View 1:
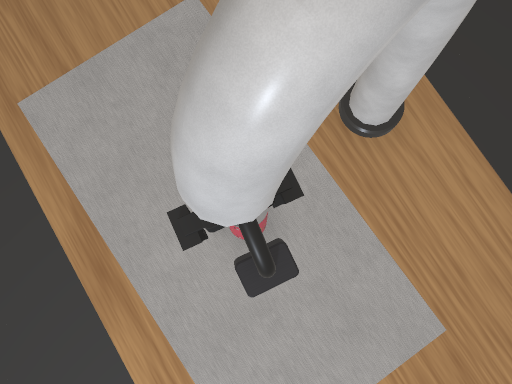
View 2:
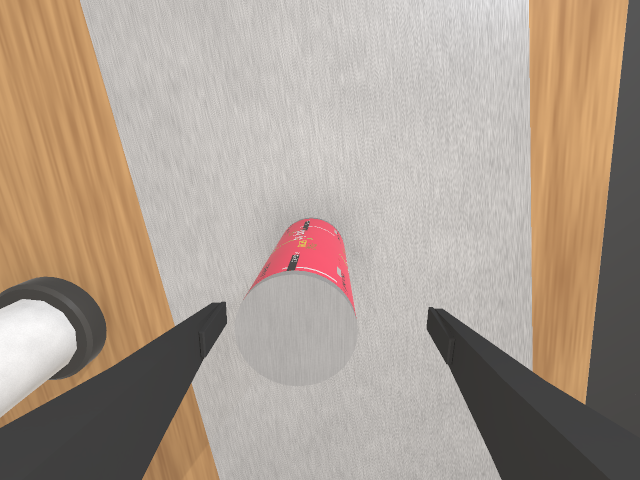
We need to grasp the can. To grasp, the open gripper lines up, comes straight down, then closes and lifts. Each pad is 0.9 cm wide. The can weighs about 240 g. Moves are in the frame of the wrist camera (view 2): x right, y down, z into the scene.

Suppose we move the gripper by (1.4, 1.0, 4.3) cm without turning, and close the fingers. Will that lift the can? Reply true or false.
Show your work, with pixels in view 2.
Open fingertips: (278, 314) and (427, 318)
Their height above the table: 10.7 cm
Way in: a finger hits the can at (265, 351).
Answer: false

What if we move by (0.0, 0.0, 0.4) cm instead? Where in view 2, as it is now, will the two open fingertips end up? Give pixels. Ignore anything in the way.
(229, 310) and (424, 315)

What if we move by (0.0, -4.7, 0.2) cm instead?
(228, 191) and (425, 195)

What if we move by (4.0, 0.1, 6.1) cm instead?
(326, 290) and (461, 293)

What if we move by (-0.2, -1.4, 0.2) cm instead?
(224, 274) and (420, 279)

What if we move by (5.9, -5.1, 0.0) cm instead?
(380, 178) and (582, 182)

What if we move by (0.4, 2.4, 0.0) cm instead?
(236, 374) and (436, 381)

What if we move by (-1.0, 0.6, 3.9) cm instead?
(229, 307) and (381, 311)

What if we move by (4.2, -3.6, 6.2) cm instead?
(331, 226) and (466, 228)
